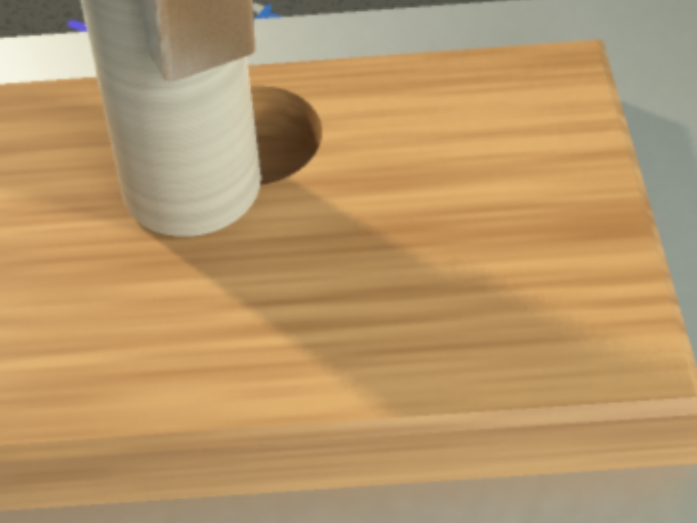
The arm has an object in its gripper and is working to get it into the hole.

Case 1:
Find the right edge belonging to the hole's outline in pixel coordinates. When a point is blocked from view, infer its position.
(321, 124)

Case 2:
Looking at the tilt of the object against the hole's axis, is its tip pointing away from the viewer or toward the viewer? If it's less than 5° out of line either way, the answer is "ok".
ok

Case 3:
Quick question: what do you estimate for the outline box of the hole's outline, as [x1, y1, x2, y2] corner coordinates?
[184, 85, 322, 186]

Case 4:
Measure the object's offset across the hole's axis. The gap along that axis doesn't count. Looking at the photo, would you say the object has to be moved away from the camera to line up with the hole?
Yes

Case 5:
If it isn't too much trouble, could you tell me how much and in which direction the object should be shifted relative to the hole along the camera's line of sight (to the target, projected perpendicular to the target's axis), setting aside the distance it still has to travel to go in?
10.7 mm away from the camera

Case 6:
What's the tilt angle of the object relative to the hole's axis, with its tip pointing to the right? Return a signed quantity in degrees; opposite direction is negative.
0

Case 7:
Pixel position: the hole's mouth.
(252, 134)

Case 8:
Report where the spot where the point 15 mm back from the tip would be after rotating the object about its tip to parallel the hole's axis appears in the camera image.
(181, 121)

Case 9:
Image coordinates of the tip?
(191, 182)

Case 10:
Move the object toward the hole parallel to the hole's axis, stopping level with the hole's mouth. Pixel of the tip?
(191, 187)

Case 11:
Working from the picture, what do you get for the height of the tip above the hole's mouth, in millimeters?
1.3

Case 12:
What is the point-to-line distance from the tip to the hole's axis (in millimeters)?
15.9
